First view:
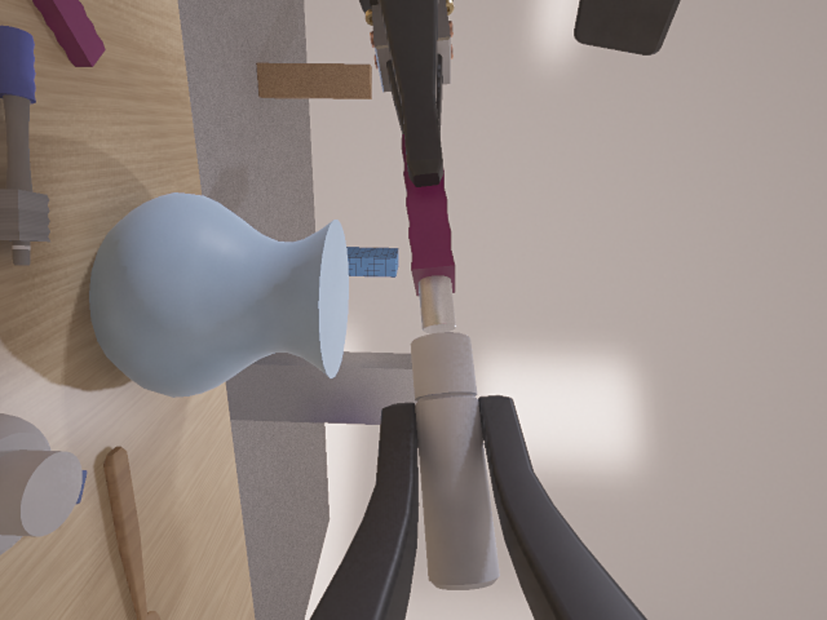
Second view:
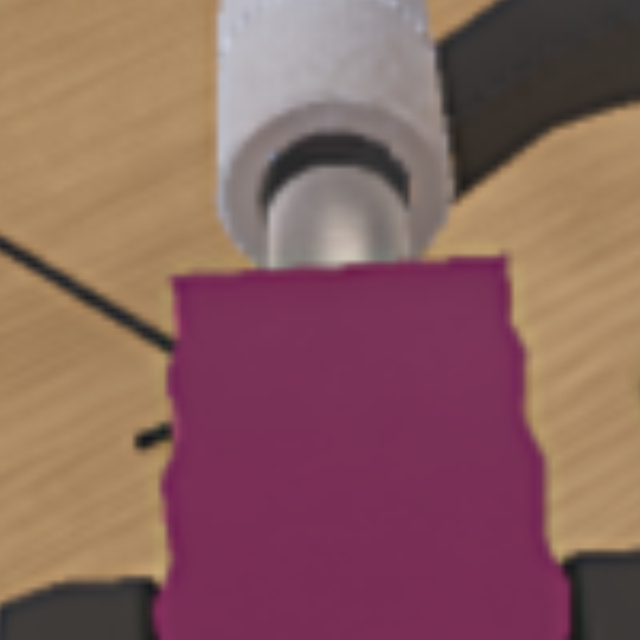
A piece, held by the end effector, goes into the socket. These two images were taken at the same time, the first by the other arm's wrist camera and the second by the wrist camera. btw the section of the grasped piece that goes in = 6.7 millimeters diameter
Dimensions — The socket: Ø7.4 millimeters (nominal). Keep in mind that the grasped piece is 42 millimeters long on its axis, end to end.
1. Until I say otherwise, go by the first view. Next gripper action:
It's lined up and straight, so guide it straight in.

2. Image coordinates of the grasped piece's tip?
[439, 329]

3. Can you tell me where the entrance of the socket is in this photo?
[440, 340]

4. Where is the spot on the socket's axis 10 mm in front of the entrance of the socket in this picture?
[435, 292]

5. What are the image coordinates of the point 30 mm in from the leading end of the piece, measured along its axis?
[426, 197]

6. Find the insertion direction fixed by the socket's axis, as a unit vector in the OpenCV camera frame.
[0.07, 0.93, -0.36]

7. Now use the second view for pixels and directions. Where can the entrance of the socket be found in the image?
[334, 196]

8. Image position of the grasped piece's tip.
[336, 221]

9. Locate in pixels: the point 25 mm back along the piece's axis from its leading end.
[359, 571]

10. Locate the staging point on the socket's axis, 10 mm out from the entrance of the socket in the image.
[342, 314]

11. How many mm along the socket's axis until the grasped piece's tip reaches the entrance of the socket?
2.3 mm

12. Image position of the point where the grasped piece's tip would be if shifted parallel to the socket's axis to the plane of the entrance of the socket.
[334, 196]

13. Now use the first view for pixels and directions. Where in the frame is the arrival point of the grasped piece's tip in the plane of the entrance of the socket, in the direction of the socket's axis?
[440, 340]
